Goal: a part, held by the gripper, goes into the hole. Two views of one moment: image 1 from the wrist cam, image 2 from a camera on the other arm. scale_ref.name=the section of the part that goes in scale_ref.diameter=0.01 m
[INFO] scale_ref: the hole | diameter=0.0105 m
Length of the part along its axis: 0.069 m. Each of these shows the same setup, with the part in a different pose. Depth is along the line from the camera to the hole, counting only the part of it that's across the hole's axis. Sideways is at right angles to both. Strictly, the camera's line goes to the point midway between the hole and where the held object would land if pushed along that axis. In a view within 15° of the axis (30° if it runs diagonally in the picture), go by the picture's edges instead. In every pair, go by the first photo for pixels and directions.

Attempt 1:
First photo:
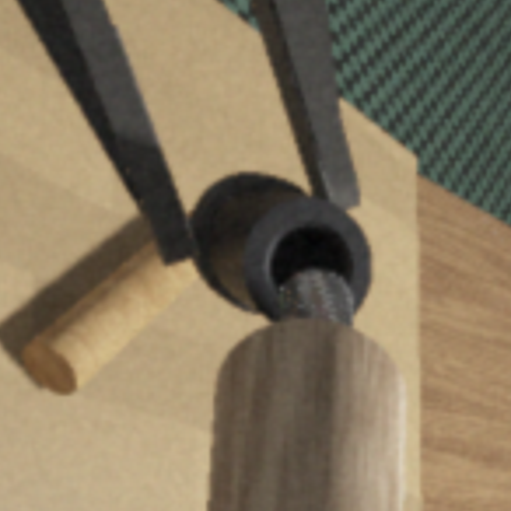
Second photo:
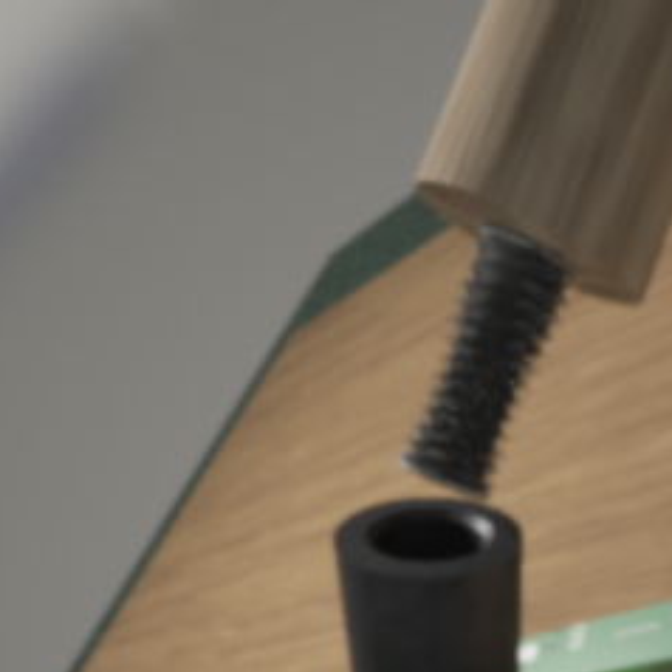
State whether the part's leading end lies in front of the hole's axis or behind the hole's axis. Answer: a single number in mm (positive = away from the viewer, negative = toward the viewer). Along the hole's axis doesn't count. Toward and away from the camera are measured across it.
+1.6
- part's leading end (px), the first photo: (316, 302)
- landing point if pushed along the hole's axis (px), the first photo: (309, 298)

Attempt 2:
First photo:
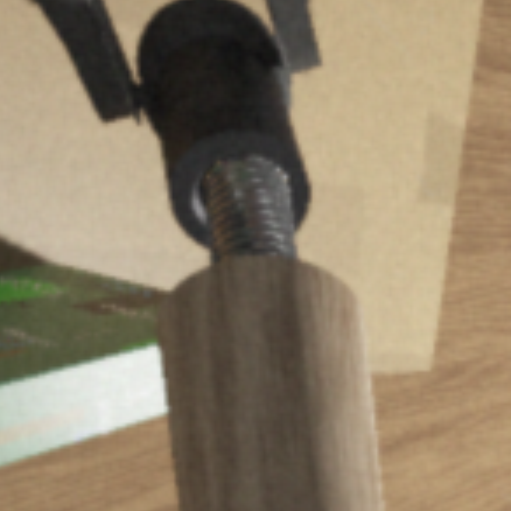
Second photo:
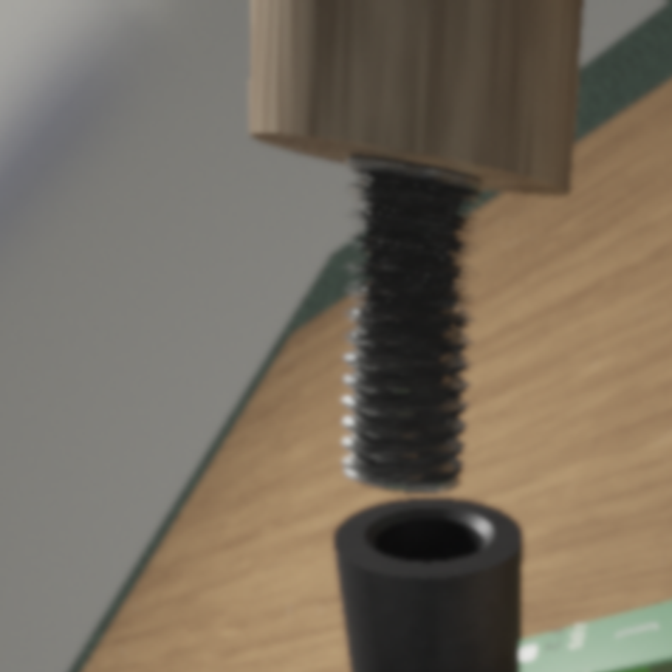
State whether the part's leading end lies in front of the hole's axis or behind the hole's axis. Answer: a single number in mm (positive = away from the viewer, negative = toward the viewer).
-6.2
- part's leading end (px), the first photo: (246, 187)
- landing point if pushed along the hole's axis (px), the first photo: (237, 151)

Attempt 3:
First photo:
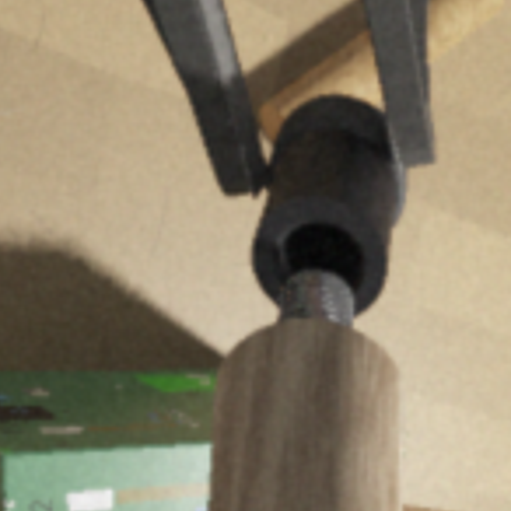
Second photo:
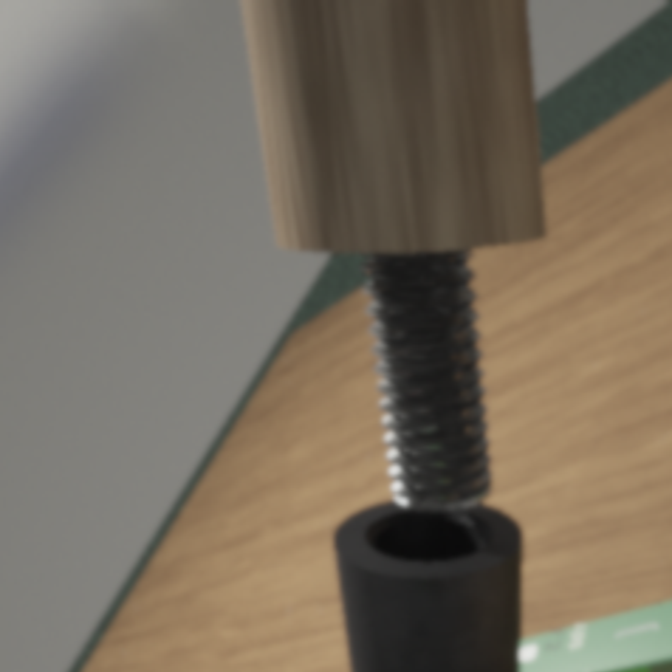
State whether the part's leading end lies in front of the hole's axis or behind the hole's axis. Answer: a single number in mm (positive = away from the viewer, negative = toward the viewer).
+4.3
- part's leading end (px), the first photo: (316, 302)
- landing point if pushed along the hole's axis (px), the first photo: (318, 294)

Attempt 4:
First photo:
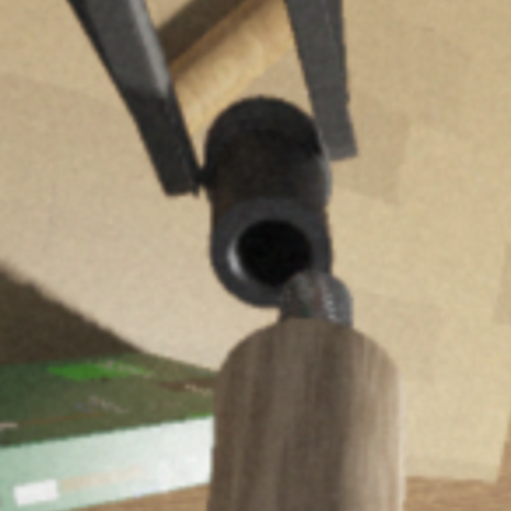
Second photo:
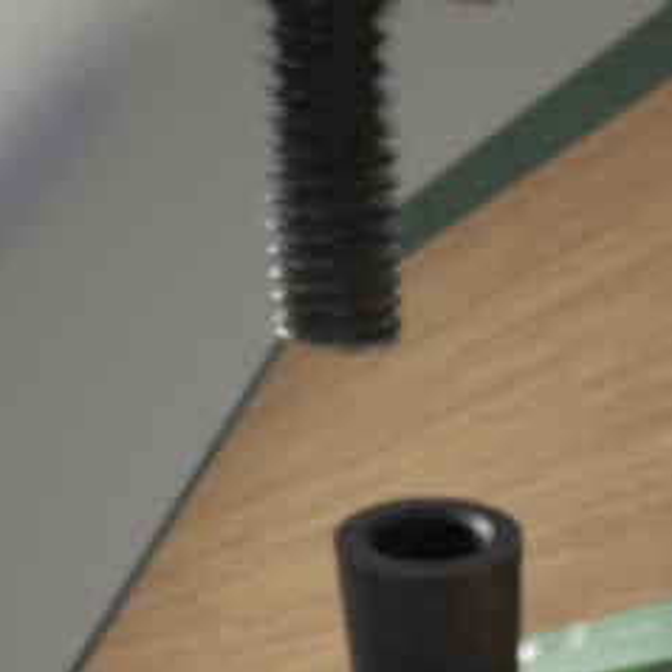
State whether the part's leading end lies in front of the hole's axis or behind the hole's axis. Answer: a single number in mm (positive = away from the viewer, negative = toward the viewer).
-2.8
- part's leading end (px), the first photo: (316, 302)
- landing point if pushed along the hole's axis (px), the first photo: (309, 237)

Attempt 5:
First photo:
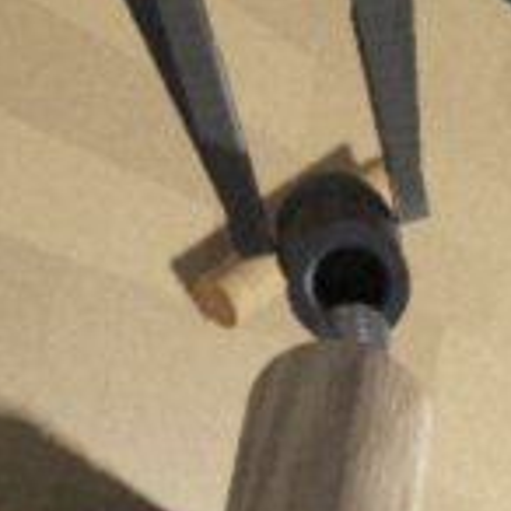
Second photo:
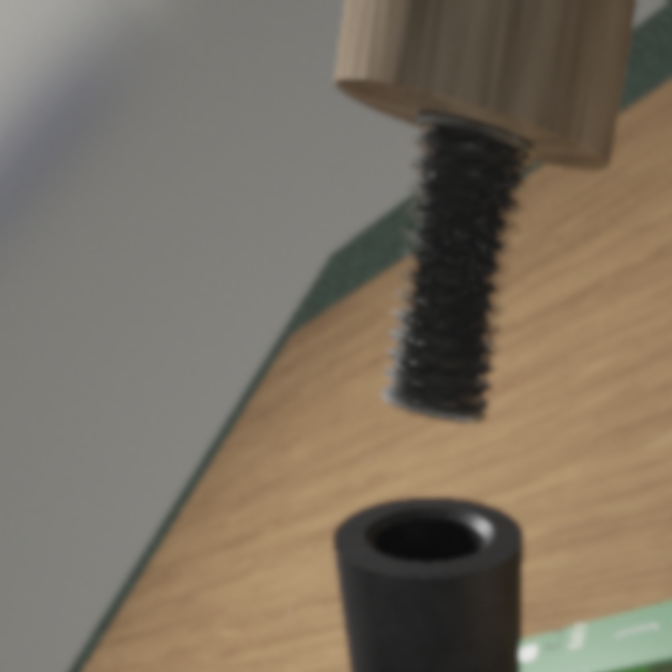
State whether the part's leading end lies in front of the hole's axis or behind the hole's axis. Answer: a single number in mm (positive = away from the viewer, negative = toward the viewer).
+4.1
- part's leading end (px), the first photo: (355, 336)
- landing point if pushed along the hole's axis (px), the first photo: (350, 314)
